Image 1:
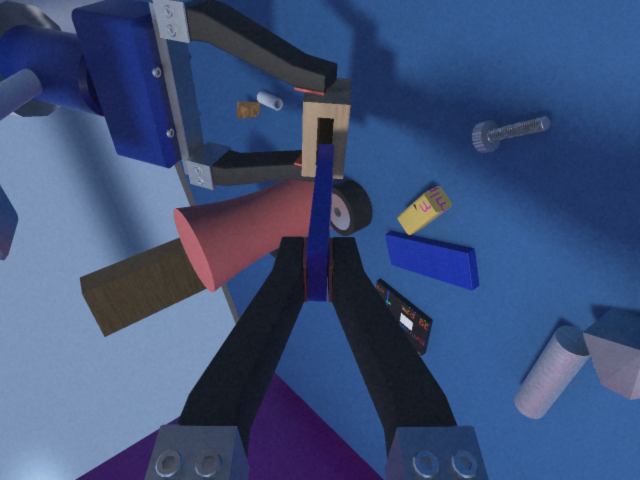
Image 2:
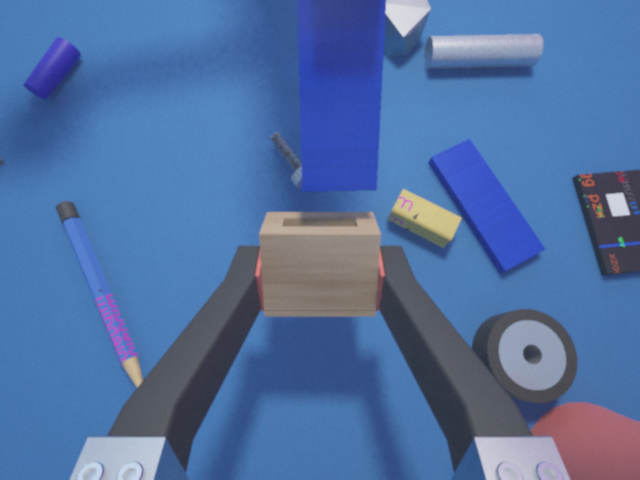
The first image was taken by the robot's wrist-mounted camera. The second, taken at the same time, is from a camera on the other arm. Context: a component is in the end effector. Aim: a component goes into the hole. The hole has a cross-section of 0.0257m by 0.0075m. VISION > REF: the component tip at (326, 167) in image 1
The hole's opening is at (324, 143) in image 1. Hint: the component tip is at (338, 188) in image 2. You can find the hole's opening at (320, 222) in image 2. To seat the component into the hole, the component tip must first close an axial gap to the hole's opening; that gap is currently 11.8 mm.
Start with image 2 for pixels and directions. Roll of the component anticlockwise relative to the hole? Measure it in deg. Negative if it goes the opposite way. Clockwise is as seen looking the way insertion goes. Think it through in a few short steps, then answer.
Across its tip, its midline runs from (302, 189) to (375, 187)
Matched to the hole, that would run from (302, 188) to (375, 188)
So it's rolled about 2° anticlockwise
Answer: 2
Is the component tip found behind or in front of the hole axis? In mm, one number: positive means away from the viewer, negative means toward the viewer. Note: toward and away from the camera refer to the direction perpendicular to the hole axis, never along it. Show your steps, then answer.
Image 2: tip at (338, 188), hole at (320, 222)
Image 1: tip at (326, 167), hole at (324, 143)
Let g be the gap along the axis, d the offset away from image 2's camera, and s the offset to the right in image 2
s ≈ 6.4 mm
In image 2 it looks 11.6 mm out along the axis: 0.93 g + 0.36 d - 0.01 s = 11.6
In image 1 it looks 2.1 mm across the axis (right is positive): 1.0 d + 0.02 s = 2.1
Solving: g = 11.8 mm, d = 2.0 mm
Answer: 2.0
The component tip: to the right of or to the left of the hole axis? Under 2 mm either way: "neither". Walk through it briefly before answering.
Tip at (338, 188), hole at (320, 222)
Gap along the axis ≈ 11.8 mm
Pushed straight in, it lands at (338, 220)
Its miss has a component of 18.1 px to the right
Scale that way ≈ 2.84 px/mm
Offset = 18.1 / 2.84 = 6.4 mm
Answer: Right
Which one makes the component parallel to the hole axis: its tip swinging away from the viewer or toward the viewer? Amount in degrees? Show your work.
If it were straight, the component would be seen about 74° from end-on
It's seen about 74° from end-on
Its tail end leans 74 - 74 = 0°
Answer: 0°
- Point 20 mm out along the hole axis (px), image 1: (322, 165)
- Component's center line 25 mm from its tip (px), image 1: (323, 198)
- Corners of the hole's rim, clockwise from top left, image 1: (317, 117), (334, 118), (330, 166), (315, 165)
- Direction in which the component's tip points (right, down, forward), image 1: [0.06, -0.67, 0.74]
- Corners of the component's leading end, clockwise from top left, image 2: (302, 186), (373, 185), (376, 190), (302, 191)
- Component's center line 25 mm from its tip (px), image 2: (339, 112)
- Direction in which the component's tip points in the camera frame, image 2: [0.01, 0.92, 0.39]
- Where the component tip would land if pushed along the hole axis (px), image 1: (327, 155)
